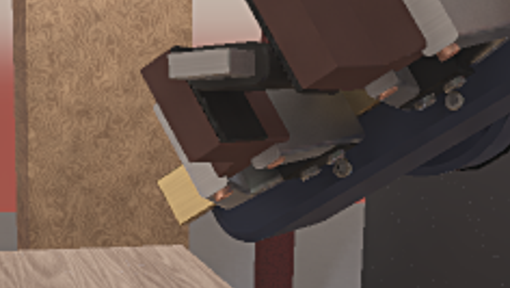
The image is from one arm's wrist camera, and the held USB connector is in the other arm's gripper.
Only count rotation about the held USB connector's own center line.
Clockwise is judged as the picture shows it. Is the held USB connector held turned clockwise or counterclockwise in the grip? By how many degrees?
Clockwise, 28°
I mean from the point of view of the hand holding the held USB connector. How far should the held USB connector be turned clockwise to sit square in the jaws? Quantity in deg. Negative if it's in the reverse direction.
28
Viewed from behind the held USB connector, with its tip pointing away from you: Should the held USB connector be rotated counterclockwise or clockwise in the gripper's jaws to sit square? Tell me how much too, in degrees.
Clockwise, 28°
